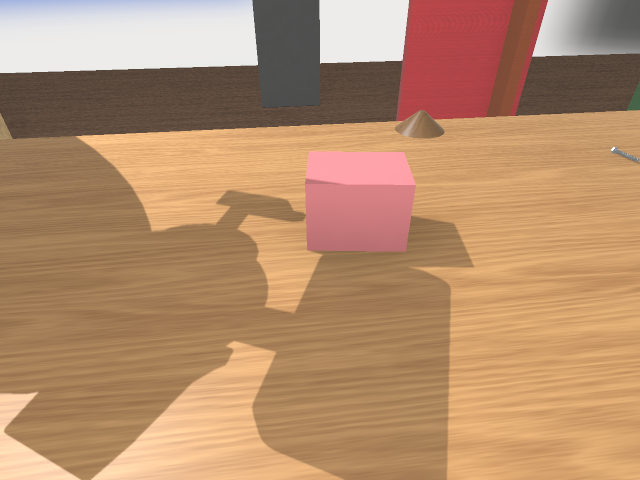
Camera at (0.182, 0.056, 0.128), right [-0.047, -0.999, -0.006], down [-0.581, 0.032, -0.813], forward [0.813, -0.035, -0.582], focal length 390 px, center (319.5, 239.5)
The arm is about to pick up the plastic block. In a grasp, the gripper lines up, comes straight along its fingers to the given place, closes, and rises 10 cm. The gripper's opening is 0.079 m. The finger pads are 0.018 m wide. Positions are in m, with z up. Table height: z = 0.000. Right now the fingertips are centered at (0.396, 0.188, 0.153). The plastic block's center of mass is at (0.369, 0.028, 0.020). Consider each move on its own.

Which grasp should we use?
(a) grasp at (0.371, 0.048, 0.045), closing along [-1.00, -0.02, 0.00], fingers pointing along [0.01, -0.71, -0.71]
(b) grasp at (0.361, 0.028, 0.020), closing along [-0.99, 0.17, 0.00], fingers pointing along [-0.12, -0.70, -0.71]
(b)
